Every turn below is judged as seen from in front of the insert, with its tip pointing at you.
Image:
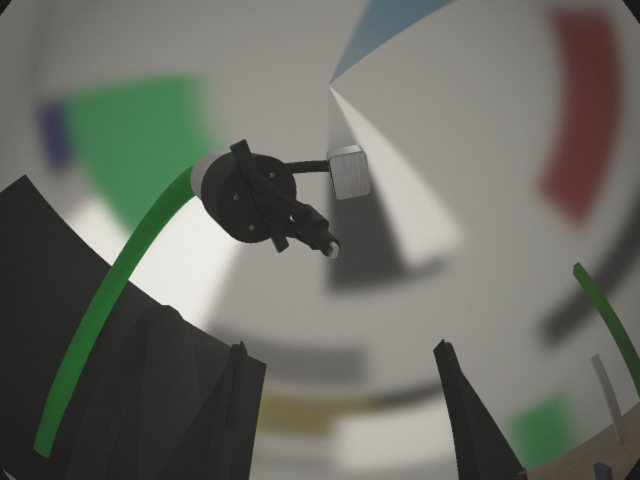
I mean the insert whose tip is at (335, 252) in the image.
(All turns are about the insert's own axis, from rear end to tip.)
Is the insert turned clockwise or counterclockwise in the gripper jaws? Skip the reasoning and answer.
clockwise
